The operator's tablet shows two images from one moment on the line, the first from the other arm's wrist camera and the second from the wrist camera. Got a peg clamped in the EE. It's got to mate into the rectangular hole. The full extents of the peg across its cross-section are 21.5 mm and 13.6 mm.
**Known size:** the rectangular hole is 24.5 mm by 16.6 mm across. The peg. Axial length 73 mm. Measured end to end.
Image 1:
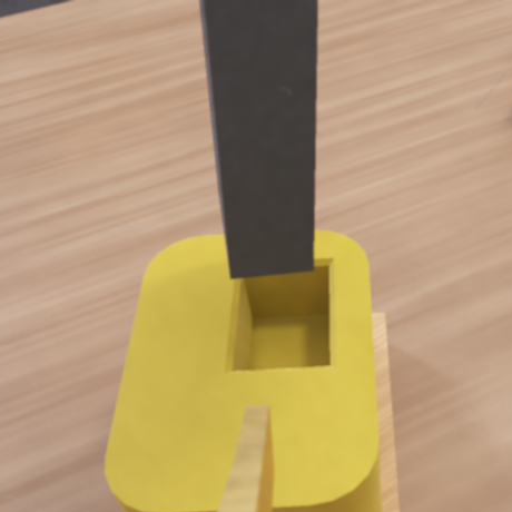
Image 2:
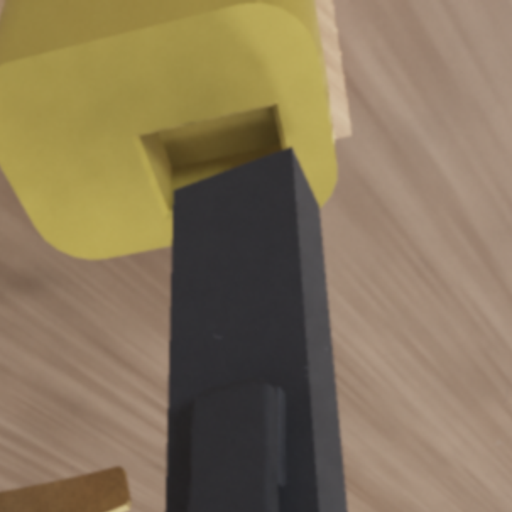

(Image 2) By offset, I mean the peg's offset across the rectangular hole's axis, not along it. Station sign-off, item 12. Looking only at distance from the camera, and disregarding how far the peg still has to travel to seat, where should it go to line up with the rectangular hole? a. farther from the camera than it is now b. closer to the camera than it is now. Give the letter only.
a
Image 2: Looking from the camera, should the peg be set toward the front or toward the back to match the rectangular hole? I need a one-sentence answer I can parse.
It should be set toward the back.
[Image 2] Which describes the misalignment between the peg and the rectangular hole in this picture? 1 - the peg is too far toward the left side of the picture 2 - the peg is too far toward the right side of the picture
2
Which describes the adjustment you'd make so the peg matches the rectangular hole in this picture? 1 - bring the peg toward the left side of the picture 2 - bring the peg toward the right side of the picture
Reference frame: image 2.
1
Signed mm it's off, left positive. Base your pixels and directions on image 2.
-5 mm
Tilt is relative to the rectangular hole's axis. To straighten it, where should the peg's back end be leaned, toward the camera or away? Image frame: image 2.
It should be leaned toward the camera.
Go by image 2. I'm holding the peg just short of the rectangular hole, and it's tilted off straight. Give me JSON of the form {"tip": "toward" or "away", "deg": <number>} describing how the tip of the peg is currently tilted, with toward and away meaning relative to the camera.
{"tip": "toward", "deg": 5}
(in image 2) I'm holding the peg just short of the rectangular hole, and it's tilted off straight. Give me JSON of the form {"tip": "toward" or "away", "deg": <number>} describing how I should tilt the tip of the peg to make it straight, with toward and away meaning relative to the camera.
{"tip": "away", "deg": 5}
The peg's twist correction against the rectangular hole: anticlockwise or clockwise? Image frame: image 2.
The twist correction is clockwise.
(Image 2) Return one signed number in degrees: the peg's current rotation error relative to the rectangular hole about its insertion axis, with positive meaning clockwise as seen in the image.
-10
